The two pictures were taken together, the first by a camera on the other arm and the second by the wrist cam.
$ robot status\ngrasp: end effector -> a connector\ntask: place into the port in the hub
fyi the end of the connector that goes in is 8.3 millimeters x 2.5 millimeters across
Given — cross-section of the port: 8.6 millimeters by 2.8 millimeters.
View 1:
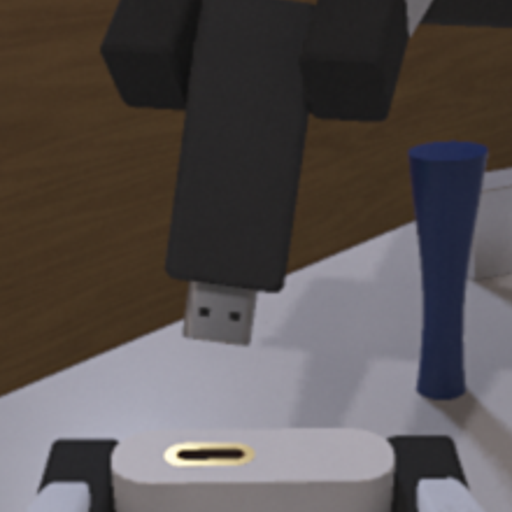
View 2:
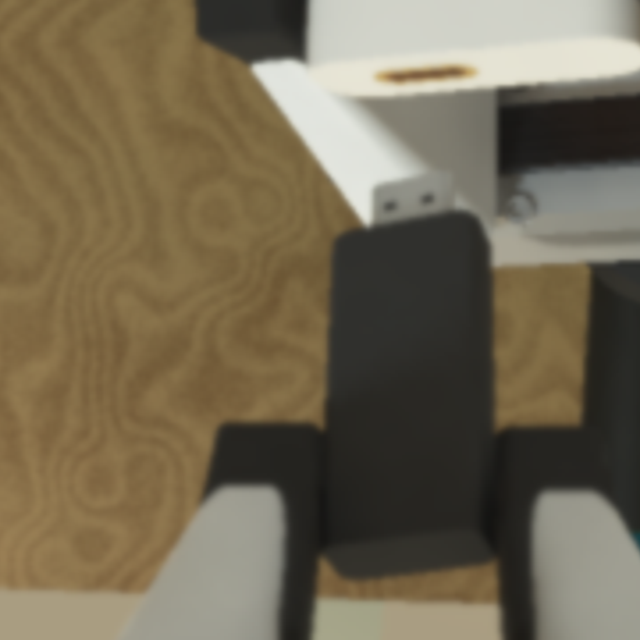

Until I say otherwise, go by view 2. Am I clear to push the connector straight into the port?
Not yet. Tilt the connector's rear end 28° farther from the camera, pivoting on its tip. Shift the connector 1 mm right and 6 mm farther from the camera. Then push it straight in.
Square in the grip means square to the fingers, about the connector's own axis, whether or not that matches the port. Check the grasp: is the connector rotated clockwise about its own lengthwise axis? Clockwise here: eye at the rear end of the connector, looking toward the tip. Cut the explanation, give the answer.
no
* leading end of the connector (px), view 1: [215, 342]
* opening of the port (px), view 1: [210, 454]
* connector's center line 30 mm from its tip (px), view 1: [251, 89]
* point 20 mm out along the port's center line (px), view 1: [204, 300]
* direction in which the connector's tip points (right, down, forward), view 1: [-0.14, 0.99, 0.08]
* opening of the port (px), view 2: [425, 74]
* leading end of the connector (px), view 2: [413, 183]
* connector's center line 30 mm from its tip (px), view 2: [409, 456]
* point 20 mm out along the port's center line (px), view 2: [424, 272]
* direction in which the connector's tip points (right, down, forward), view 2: [0.01, -0.86, 0.50]
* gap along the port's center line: 12 mm
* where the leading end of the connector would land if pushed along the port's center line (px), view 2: [414, 56]
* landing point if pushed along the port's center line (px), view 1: [218, 430]
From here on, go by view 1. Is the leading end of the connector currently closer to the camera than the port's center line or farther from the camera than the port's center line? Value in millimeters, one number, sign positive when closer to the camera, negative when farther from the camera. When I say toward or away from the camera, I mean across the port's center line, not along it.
-6
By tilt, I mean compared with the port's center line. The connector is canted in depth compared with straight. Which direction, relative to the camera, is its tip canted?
Toward the camera
